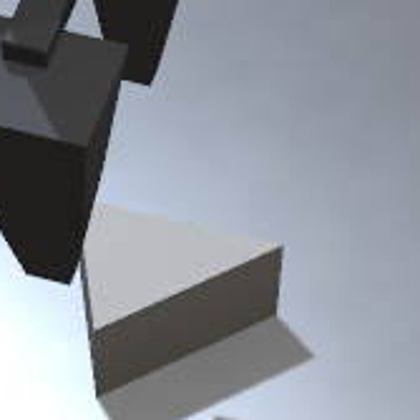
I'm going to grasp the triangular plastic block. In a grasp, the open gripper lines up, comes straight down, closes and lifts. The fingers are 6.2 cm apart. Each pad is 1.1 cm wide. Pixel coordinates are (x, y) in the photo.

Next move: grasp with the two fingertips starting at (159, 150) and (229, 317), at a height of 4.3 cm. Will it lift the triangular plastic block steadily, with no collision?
No.
